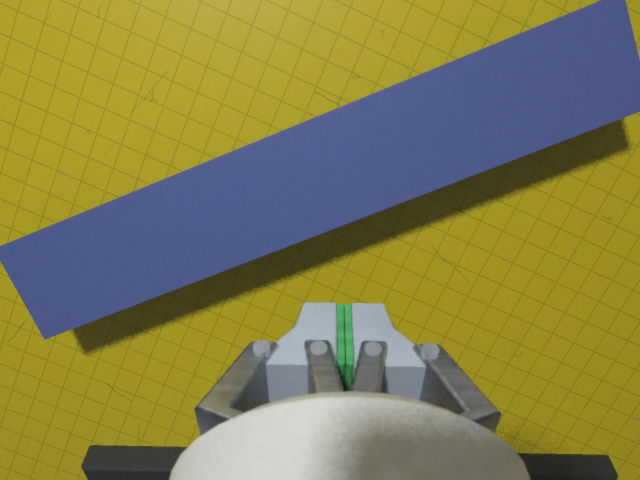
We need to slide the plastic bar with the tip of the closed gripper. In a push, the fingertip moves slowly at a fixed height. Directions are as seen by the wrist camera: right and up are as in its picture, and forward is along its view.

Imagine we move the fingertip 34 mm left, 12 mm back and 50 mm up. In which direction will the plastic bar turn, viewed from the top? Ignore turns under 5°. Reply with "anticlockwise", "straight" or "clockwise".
clockwise

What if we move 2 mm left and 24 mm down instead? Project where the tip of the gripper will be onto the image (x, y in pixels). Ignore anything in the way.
(337, 403)

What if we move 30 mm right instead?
(440, 325)

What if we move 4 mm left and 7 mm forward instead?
(328, 321)
